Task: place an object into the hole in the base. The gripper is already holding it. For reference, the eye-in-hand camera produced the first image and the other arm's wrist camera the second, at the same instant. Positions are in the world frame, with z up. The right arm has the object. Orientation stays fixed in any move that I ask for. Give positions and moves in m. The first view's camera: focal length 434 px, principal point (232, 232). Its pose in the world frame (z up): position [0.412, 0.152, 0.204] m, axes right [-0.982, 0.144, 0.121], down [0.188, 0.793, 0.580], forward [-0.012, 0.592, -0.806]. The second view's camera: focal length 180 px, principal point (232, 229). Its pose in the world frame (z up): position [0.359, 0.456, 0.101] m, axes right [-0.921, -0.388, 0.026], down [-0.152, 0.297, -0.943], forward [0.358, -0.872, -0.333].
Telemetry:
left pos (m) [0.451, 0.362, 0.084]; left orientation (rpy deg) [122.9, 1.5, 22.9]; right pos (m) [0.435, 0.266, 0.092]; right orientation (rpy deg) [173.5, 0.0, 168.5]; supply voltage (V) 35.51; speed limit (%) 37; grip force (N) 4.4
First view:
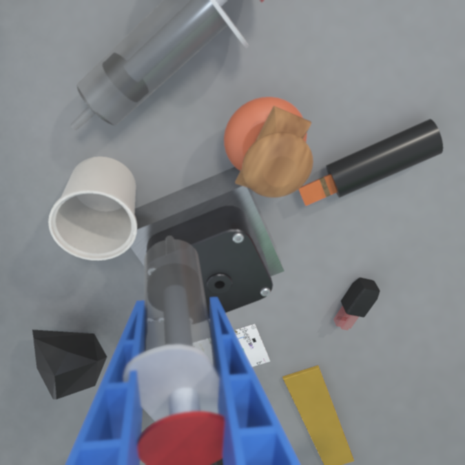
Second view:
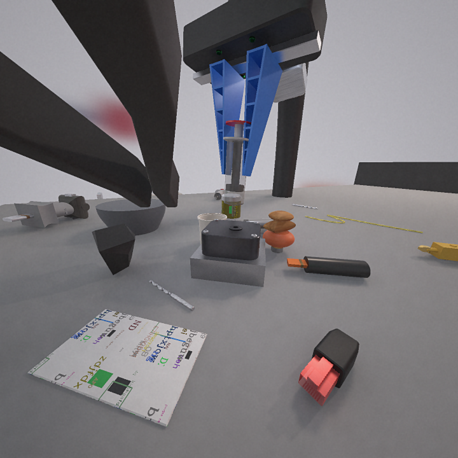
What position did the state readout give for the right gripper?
[0.435, 0.266, 0.092]
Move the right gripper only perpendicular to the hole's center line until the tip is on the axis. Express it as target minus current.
[-0.017, 0.034, 0.000]
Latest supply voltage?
35.51 V
